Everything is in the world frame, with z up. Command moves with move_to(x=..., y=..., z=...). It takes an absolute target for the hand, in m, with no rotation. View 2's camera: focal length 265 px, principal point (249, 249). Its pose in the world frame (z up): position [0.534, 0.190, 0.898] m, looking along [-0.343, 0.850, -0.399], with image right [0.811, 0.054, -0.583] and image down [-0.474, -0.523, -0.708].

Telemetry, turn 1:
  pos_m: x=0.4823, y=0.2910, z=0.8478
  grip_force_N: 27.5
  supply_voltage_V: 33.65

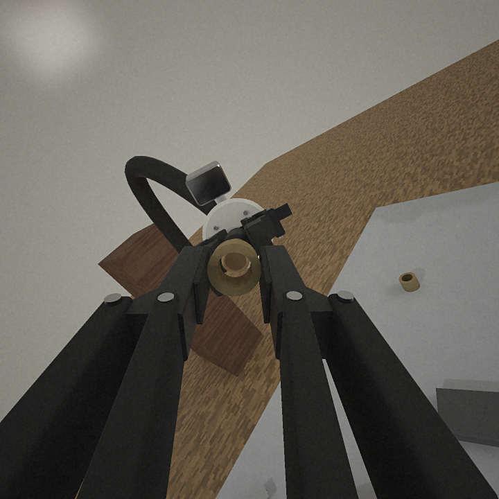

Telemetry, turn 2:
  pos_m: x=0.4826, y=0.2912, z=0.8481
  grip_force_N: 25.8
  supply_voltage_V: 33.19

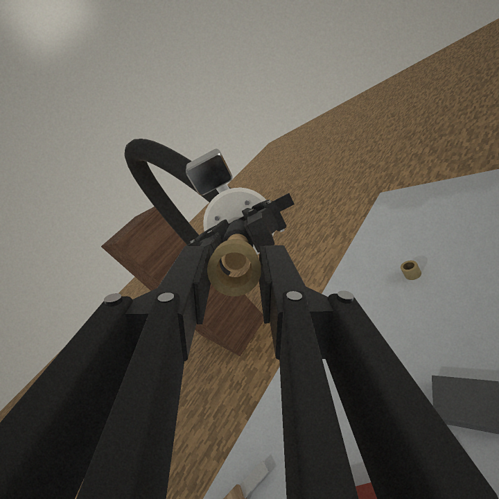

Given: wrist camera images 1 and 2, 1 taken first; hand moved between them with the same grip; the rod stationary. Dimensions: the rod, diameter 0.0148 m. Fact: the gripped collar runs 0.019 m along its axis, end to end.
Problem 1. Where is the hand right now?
x=0.4826, y=0.2912, z=0.8481
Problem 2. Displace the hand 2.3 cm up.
move_to(x=0.4826, y=0.2912, z=0.8711)
